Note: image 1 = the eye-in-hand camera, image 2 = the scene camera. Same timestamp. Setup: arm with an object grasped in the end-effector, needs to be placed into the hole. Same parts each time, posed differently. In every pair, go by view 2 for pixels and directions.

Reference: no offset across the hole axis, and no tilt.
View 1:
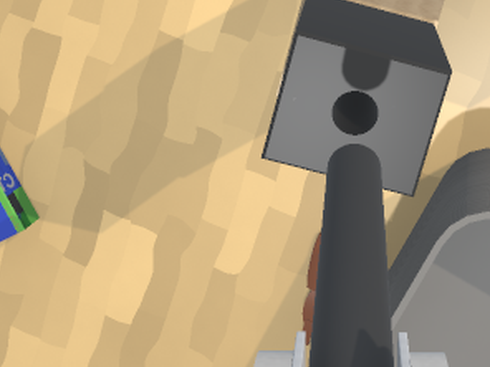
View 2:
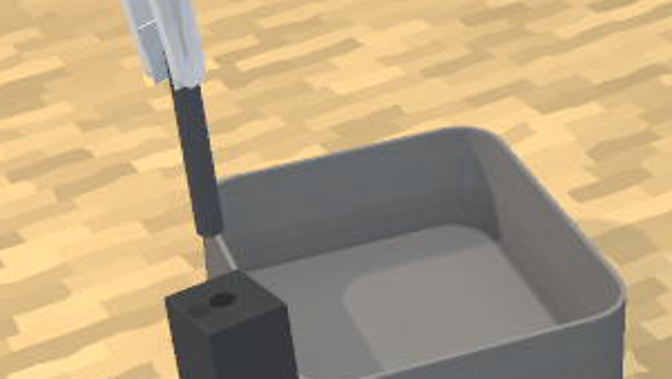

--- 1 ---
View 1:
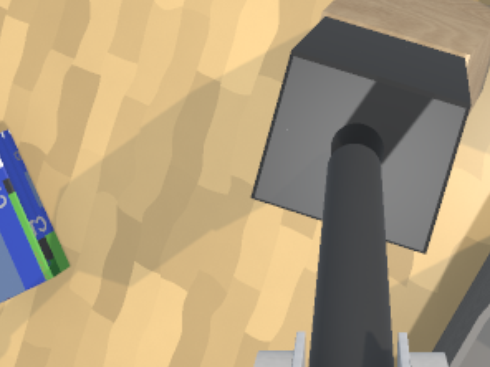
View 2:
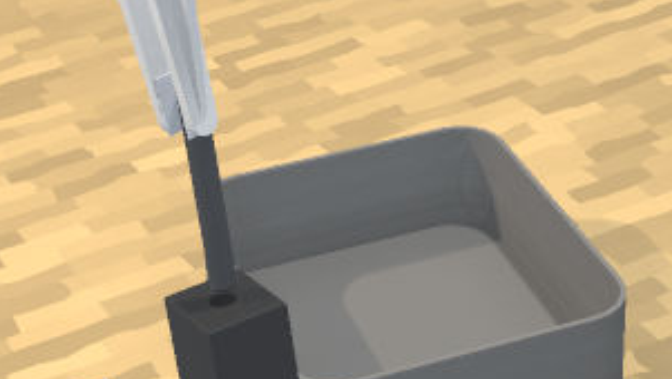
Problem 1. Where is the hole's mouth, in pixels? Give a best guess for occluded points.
(222, 300)
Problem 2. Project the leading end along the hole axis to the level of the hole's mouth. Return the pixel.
(226, 297)
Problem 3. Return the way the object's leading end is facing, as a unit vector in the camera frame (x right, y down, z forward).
[0.15, 0.96, 0.22]

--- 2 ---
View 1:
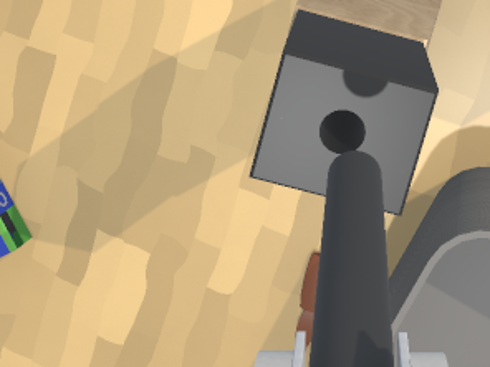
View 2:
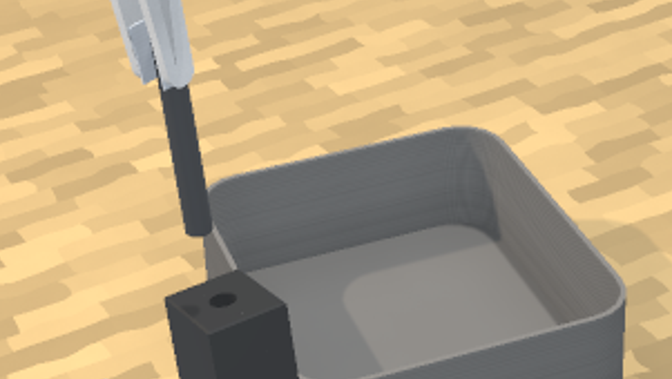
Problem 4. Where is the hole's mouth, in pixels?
(222, 300)
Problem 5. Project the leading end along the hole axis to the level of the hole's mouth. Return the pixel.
(212, 301)
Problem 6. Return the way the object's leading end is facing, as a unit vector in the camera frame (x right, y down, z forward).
[0.13, 0.93, 0.35]

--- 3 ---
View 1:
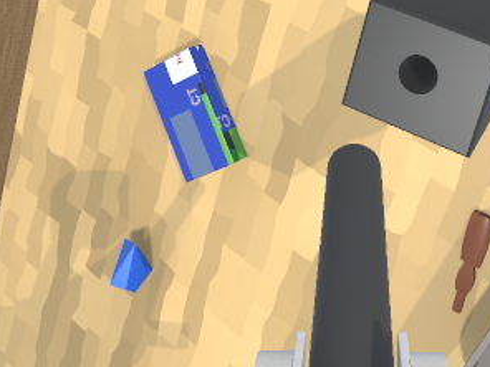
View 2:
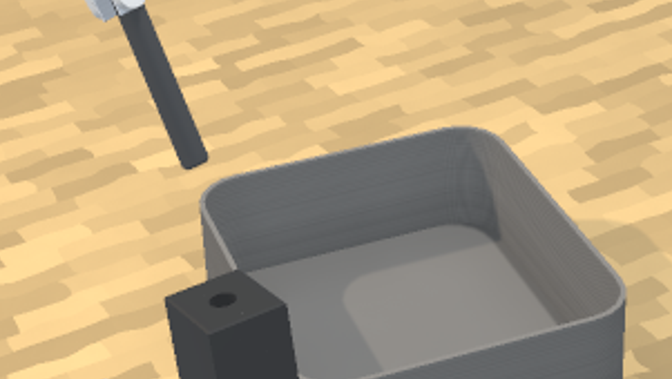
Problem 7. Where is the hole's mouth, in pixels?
(222, 300)
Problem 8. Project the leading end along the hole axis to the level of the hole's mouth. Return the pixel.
(220, 296)
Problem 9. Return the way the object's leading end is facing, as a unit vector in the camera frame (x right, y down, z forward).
[0.38, 0.92, 0.08]

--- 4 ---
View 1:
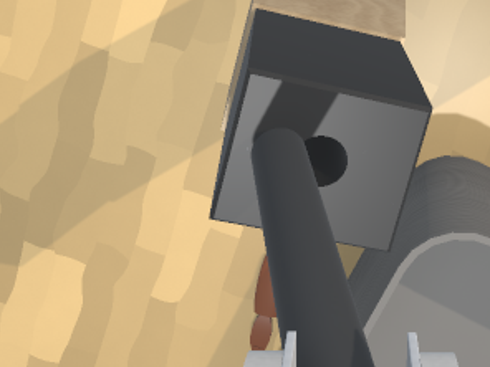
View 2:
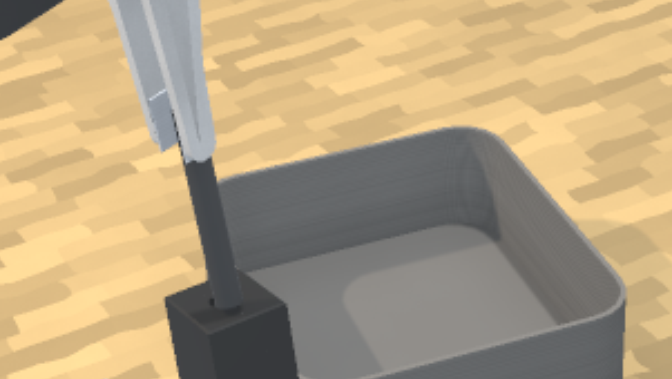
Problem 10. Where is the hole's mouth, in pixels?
(222, 300)
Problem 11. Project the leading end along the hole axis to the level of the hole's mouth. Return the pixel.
(230, 309)
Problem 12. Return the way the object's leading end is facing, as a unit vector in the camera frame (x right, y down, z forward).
[0.19, 0.95, 0.24]

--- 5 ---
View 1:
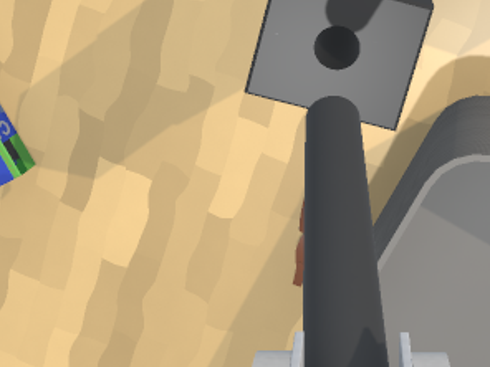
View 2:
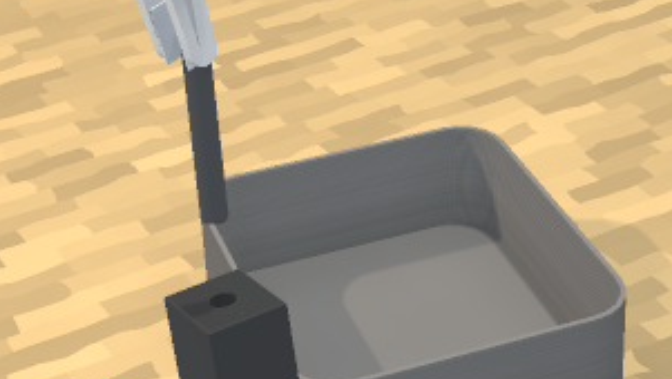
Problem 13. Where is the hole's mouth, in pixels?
(222, 300)
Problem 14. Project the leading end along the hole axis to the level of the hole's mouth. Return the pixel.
(228, 296)
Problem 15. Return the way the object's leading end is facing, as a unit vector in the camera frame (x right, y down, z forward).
[0.09, 0.97, 0.23]
